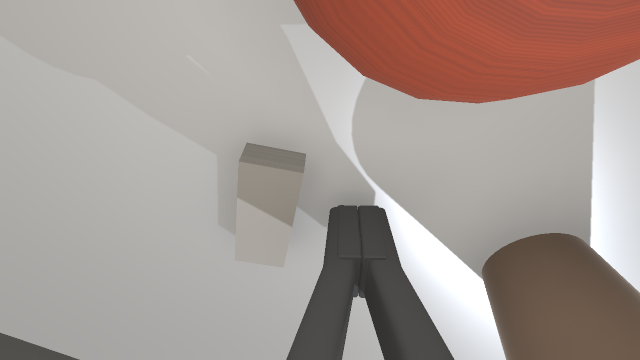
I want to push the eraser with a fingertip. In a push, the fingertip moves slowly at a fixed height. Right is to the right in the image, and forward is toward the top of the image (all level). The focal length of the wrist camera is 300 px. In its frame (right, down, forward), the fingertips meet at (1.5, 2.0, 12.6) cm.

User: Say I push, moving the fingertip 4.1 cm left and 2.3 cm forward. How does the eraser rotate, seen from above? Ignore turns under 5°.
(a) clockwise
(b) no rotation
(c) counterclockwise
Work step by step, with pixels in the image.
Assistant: The push goes from (356, 226) to (251, 181).
In the image, it goes mostly left.
The center of mass is at (267, 211).
The push's line passes above the center of mass.
Pushing left, above the center of mass, turns it counterclockwise.
Answer: c
